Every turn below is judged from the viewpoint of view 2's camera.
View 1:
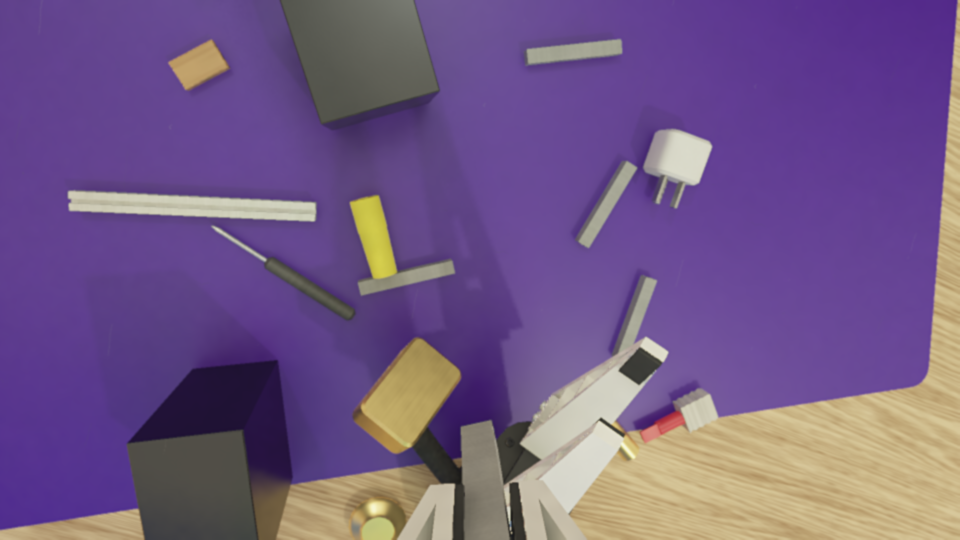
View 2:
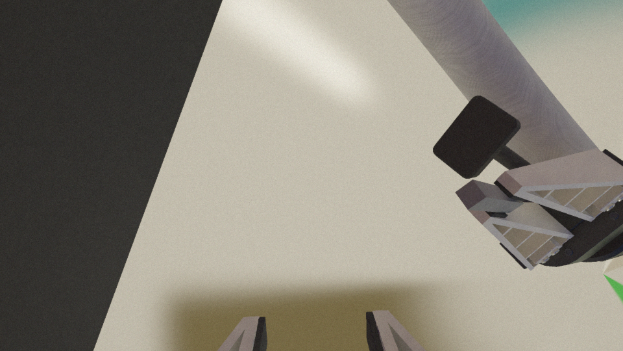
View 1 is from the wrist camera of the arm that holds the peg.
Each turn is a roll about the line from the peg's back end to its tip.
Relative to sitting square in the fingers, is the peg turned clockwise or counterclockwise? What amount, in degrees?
clockwise, 9°
